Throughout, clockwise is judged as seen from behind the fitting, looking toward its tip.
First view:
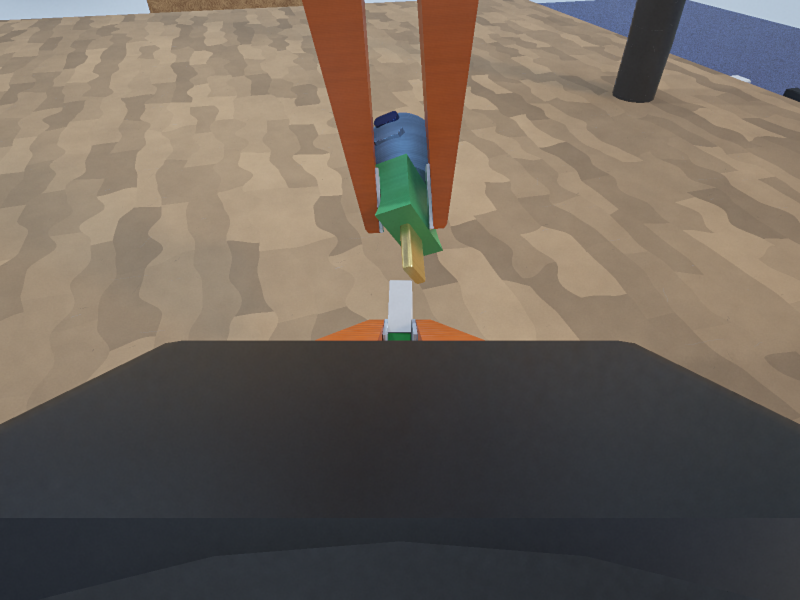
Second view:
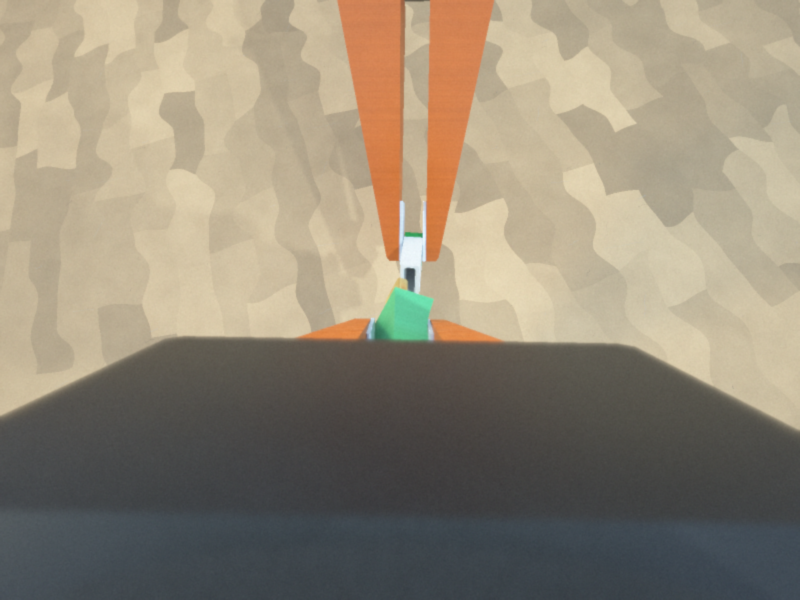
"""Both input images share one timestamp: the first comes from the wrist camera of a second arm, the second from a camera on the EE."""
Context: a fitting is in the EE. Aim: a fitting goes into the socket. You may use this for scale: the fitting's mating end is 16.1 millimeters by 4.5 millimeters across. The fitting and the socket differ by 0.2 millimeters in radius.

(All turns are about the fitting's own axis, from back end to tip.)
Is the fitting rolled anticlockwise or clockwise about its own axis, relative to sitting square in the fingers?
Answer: clockwise

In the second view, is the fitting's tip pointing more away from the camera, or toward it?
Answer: away
